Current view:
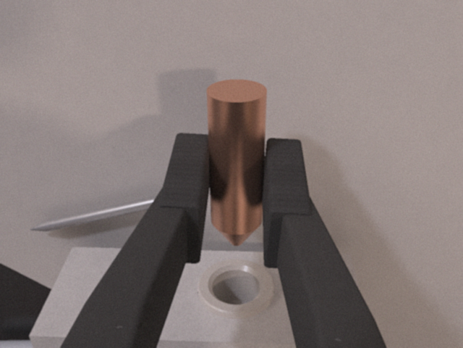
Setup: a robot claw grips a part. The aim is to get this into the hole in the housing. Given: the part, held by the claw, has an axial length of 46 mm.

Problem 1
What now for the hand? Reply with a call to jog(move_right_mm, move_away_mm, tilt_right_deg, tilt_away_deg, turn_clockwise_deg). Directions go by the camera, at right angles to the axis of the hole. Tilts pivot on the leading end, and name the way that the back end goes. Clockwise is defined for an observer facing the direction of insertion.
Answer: jog(0.0, 0.0, 0, 0, 0)
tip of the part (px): [236, 242]
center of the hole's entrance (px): [236, 283]
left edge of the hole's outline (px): [211, 283]
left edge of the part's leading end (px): [230, 242]
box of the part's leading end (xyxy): [231, 239, 242, 246]
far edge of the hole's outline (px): [236, 267]
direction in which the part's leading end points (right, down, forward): [0.00, 0.85, 0.52]
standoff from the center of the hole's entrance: 15.8 mm
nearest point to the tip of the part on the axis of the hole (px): [236, 242]
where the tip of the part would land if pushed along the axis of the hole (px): [236, 283]
